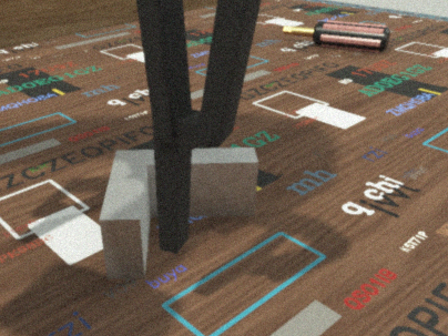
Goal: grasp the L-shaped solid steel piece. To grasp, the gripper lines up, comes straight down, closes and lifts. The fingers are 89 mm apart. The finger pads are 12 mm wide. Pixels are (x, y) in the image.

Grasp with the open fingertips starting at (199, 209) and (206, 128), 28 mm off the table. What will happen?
It's held firmly, and lifts cleanly.
